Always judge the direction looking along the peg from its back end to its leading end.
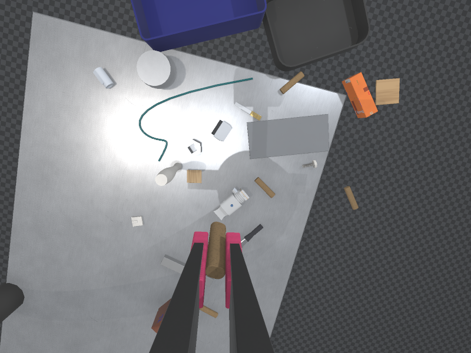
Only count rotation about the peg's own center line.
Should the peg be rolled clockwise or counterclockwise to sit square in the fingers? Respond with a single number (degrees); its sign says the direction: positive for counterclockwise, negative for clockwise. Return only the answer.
18
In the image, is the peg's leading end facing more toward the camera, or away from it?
away
